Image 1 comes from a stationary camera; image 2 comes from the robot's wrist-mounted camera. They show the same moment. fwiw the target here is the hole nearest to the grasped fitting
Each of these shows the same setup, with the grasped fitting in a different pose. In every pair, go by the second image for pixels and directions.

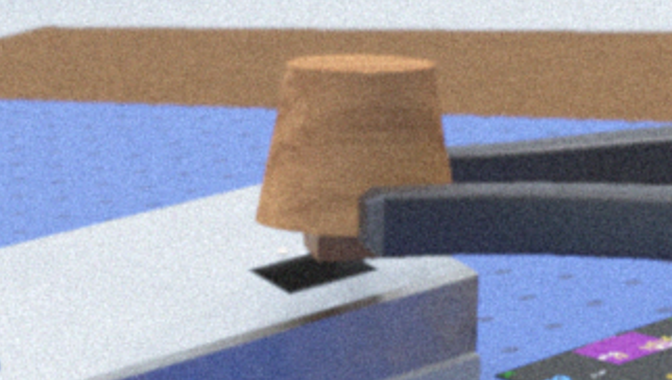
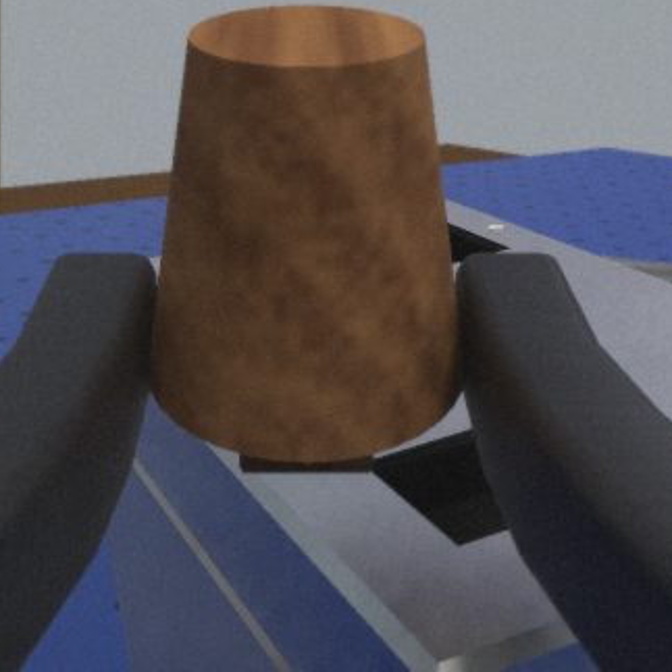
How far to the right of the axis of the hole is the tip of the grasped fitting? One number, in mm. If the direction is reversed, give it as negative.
-13
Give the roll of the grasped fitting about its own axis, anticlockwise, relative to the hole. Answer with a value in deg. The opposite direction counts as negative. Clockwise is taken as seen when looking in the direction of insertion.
-20.8
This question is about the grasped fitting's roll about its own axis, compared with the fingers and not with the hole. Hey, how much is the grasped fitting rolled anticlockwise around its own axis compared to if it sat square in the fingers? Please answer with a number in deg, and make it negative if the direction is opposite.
0.0
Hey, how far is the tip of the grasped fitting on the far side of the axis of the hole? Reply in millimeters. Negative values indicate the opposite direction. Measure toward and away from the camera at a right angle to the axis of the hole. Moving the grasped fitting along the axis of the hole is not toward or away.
-4
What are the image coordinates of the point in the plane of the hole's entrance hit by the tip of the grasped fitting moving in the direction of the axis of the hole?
[321, 522]

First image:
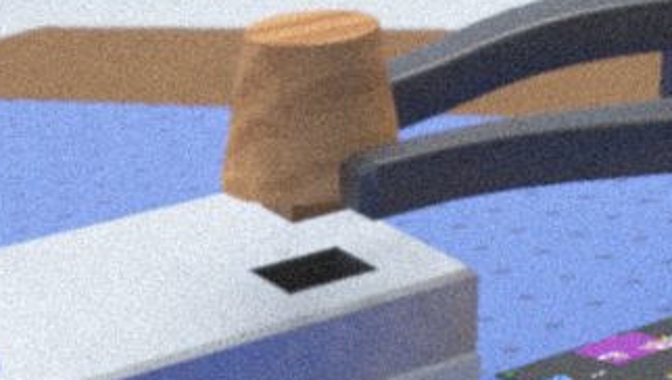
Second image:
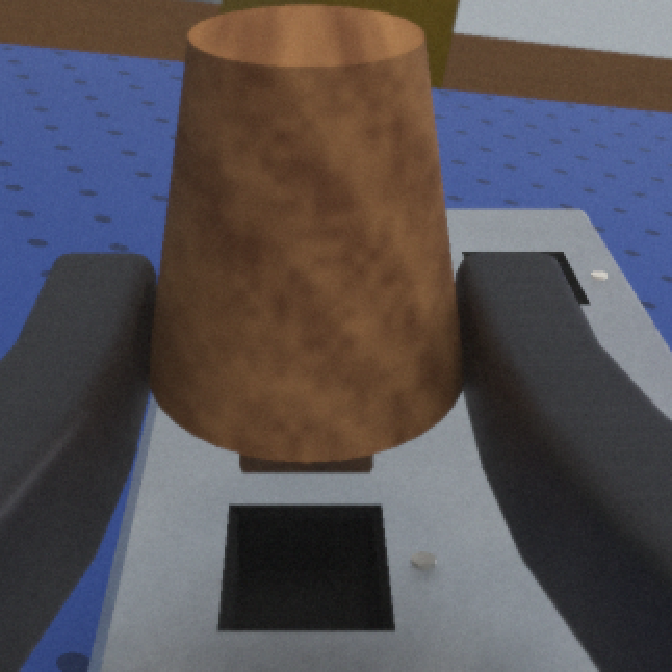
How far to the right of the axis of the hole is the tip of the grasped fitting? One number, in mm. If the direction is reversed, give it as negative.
0
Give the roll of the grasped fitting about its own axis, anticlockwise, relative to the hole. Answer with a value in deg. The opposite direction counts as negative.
0.0
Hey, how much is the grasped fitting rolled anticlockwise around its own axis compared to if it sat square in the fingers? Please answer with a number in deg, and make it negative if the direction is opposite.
0.0
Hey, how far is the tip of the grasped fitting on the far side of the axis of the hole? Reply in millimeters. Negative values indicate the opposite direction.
0
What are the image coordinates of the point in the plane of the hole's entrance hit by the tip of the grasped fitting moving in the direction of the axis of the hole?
[305, 563]

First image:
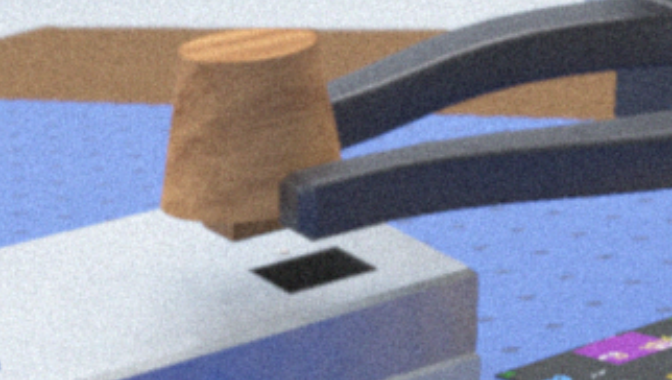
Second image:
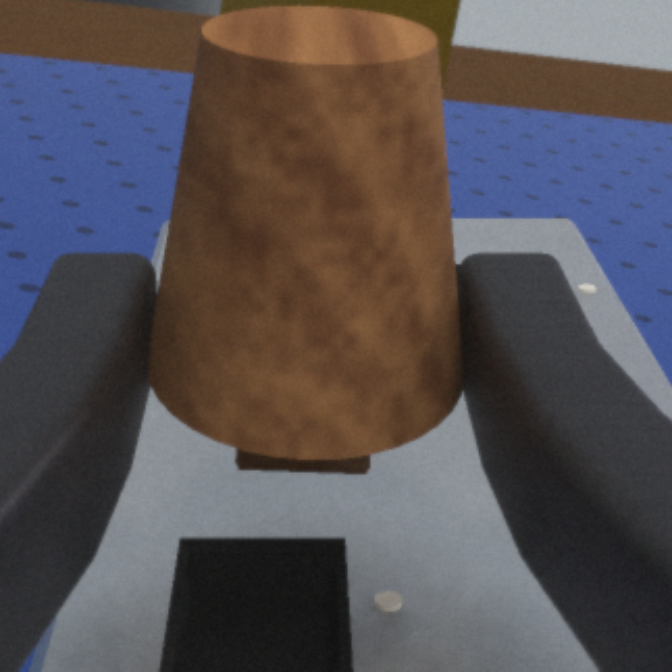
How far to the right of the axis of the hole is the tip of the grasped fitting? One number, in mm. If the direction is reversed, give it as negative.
3
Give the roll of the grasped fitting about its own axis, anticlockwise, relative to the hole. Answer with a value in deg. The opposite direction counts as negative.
0.0
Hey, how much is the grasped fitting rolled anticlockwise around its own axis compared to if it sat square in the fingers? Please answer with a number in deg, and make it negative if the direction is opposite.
0.0
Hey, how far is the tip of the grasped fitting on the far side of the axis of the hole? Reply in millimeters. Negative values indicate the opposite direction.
9
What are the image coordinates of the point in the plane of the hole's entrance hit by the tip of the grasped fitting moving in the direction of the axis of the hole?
[302, 536]
